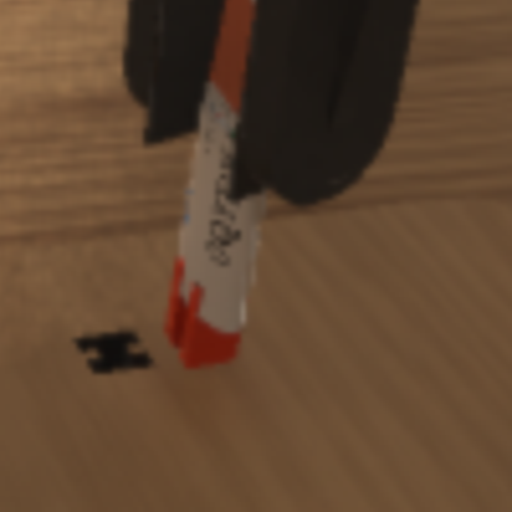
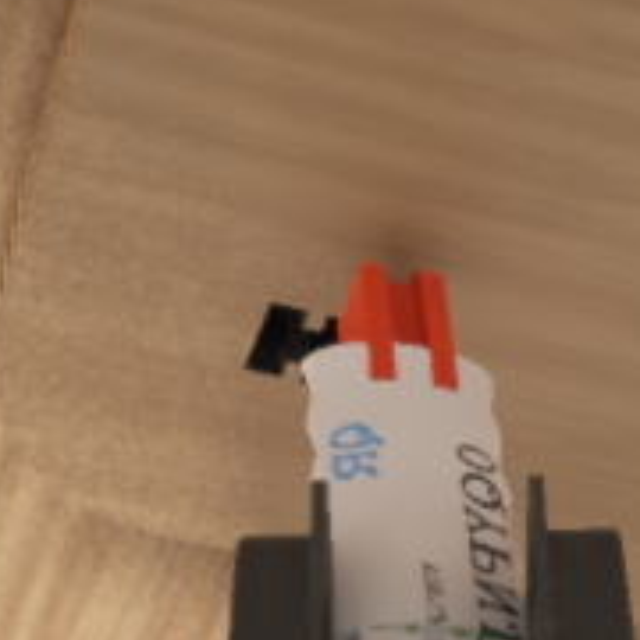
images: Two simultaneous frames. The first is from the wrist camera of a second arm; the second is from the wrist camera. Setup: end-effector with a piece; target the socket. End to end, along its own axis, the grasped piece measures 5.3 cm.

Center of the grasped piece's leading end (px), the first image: [198, 351]
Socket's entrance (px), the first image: [114, 351]
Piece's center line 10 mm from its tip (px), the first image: [213, 271]
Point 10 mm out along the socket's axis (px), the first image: [122, 267]
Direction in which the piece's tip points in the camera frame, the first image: [-0.14, 0.76, 0.63]
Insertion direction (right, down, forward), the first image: [-0.10, 0.82, 0.57]
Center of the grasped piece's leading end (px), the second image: [389, 292]
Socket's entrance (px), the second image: [304, 347]
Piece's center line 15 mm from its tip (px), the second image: [410, 471]
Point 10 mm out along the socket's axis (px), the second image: [298, 459]
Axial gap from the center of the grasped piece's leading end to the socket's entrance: 1.2 mm
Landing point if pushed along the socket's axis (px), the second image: [389, 279]
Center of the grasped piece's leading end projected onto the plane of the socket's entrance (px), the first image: [197, 361]
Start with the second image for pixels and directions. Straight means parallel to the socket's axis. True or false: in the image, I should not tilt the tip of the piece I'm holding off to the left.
True
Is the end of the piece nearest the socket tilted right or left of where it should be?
left
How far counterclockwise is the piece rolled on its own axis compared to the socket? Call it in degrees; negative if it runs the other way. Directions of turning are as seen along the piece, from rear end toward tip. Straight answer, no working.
2
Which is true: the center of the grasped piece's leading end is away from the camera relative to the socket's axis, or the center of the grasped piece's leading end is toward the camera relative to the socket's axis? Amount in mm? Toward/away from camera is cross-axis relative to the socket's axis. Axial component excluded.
6.4 mm toward
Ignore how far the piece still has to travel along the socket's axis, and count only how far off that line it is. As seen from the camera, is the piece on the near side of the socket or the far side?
near
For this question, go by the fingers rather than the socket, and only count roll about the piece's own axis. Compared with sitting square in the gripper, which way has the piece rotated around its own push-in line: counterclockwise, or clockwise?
It has rotated clockwise, by 18 degrees.
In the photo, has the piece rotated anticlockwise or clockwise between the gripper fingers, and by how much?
It has rotated 18° clockwise between the fingers.
